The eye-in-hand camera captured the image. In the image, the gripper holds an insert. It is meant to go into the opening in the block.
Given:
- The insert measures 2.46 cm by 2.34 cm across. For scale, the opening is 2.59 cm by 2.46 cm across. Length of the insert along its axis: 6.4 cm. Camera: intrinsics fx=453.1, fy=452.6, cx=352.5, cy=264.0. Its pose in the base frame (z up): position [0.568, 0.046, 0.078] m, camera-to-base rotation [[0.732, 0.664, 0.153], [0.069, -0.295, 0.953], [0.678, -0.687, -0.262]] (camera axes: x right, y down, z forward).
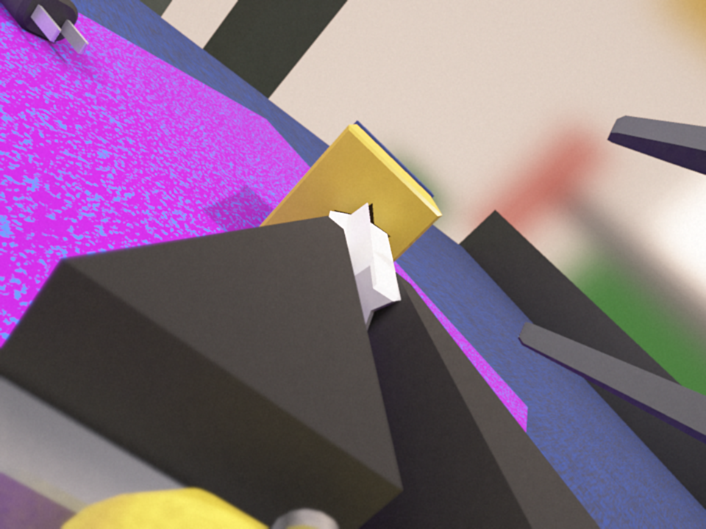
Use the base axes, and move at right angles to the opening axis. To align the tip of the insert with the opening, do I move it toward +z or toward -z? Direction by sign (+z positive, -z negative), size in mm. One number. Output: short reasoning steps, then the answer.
Move to the right ≈ 1.2 mm, along [0.73, 0.00, 0.68]
Move toward the bottom of the picture ≈ 1.4 mm, along [0.68, 0.00, -0.73]
z: 1.2 × 0.68 + 1.4 × -0.73 = -0.2 mm
Answer: -0.2
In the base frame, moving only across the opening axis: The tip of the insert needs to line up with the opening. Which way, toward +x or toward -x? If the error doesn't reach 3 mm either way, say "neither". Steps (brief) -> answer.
Move to the right ≈ 1.2 mm, along [0.73, 0.00, 0.68]
Move toward the bottom of the picture ≈ 1.4 mm, along [0.68, 0.00, -0.73]
x: 1.2 × 0.73 + 1.4 × 0.68 = 1.8 mm
Answer: neither
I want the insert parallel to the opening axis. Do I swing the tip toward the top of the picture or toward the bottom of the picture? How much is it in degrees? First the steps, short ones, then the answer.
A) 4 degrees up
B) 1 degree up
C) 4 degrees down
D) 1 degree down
Tip at (355, 230)
30 mm back along its center line: (354, 255)
If it were straight, that would be at (349, 250)
The difference has a component of 5.4 px toward the bottom of the picture
At about 2.8 px/mm, that's 5.4 / 2.8 = 1.9 mm
Its tail end leans asin(1.9 / 30) = 4° that way, so its tip points toward the top of the picture
Answer: C
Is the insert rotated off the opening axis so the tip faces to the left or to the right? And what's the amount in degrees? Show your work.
Tip at (355, 230)
30 mm back along its center line: (354, 255)
If it were straight, that would be at (349, 250)
The difference has a component of 5.6 px to the right
At about 2.9 px/mm, that's 5.6 / 2.9 = 1.9 mm
Its tail end leans asin(1.9 / 30) = 4° that way, so its tip points to the left
Answer: 4 degrees left
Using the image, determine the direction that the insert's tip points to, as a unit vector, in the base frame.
[-0.09, 1.00, 0.00]
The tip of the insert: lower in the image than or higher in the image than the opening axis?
higher
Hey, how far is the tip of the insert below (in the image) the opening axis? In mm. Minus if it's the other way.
-1.4
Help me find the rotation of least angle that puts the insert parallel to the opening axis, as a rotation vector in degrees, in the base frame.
[0, 0, -5]
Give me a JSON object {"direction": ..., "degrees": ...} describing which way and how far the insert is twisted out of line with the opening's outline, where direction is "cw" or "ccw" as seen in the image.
{"direction": "ccw", "degrees": 2}
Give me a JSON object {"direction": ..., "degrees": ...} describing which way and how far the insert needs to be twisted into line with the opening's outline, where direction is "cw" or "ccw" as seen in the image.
{"direction": "cw", "degrees": 2}
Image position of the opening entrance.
(358, 232)
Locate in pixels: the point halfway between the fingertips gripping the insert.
(353, 268)
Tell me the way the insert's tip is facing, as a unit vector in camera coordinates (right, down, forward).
[0.00, -0.36, 0.93]
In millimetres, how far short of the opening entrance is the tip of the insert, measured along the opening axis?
Can't tell exactly when looking along the axis: probably 0 to 18 mm. A side view would help.
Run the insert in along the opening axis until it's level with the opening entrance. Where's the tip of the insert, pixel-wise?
(355, 228)
